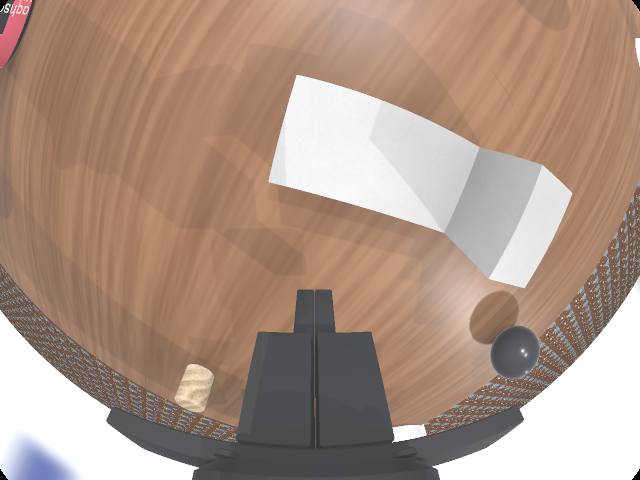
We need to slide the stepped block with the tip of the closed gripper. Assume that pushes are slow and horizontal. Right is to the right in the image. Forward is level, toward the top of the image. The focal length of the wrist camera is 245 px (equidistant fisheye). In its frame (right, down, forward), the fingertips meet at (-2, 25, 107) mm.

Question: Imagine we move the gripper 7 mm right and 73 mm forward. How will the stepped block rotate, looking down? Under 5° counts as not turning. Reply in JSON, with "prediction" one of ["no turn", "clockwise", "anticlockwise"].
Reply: {"prediction": "clockwise"}

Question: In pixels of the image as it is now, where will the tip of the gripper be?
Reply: (335, 117)

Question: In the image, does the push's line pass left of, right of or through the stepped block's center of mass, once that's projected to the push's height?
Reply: Left of it

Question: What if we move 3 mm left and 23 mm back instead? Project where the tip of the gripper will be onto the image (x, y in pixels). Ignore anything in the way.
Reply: (309, 330)

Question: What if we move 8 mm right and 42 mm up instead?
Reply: (339, 376)

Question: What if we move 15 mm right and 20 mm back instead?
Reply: (345, 325)
